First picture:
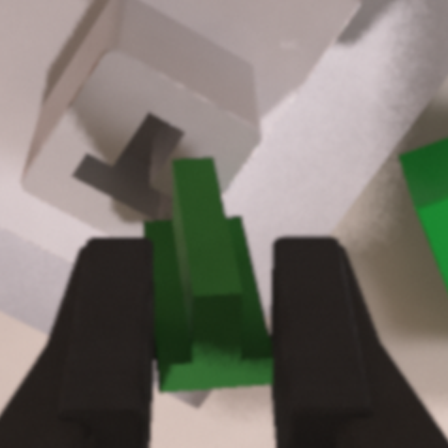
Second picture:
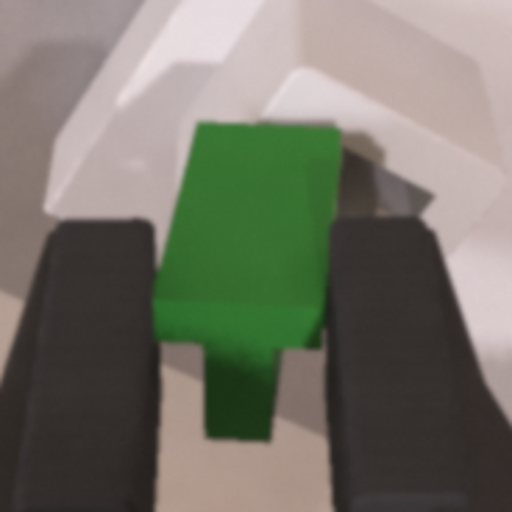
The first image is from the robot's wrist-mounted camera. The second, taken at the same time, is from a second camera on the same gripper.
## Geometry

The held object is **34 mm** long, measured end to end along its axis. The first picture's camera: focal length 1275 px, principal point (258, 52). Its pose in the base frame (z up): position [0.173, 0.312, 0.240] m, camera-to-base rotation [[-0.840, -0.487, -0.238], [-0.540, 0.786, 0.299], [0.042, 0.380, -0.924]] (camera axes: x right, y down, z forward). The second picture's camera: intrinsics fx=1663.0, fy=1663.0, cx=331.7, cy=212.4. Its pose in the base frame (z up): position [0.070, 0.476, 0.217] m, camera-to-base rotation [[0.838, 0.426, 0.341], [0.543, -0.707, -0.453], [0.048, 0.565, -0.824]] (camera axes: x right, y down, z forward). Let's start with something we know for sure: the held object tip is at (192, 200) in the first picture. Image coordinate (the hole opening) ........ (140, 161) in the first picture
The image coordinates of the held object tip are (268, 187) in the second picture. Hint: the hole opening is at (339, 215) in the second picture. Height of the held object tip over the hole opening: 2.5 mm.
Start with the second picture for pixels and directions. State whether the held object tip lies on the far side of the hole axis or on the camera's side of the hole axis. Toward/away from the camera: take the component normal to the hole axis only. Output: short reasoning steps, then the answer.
The second picture: tip at (268, 187), hole at (339, 215)
The first picture: tip at (192, 200), hole at (140, 161)
Let g be the gap along the axis, d the offset away from the second picture's camera, and s the offset to the right in the second picture
s ≈ -7.5 mm
In the second picture it looks -3.7 mm out along the axis: 0.57 g + 0.82 d + 0.03 s = -3.7
In the first picture it looks 5.3 mm out along the axis: 0.46 g - 0.88 d + 0.15 s = 5.3
Solving: g = 2.5 mm, d = -6.0 mm
=> camera's side
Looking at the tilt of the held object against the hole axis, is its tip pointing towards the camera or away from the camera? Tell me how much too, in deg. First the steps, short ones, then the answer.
If it were straight, the held object would be seen about 34° from end-on
It's seen about 30° from end-on
Its tail end leans 34 - 30 = 4° towards the camera, so its tip points away from the camera
=> 4° away
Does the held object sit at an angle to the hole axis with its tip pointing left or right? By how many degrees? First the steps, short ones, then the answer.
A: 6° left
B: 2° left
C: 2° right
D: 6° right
Tip at (268, 187)
30 mm back along its center line: (241, 350)
If it were straight, that would be at (274, 366)
The difference has a component of 31.1 px left
At about 10.9 px/mm, that's 31.1 / 10.9 = 2.9 mm
Its tail end leans asin(2.9 / 30) = 6° that way, so its tip points right
=> D
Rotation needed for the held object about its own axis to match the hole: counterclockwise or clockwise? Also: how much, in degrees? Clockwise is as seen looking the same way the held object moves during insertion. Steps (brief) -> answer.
Across its tip, its midline runs from (197, 183) to (339, 190)
Matched to the hole, that would run from (207, 151) to (328, 221)
So it's rolled about 31° counterclockwise
=> 31° clockwise
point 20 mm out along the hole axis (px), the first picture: (134, 228)
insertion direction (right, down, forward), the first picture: [-0.04, -0.38, 0.92]
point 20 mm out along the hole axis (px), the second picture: (349, 328)
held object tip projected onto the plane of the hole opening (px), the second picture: (268, 174)
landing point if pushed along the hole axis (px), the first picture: (192, 193)
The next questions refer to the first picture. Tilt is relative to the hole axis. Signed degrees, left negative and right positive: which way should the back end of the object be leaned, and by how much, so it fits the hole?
-6°
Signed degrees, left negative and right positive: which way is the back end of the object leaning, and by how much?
+6°
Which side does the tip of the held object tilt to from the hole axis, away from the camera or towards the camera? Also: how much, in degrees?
3° towards
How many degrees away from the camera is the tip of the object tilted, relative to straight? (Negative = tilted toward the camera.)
-3°
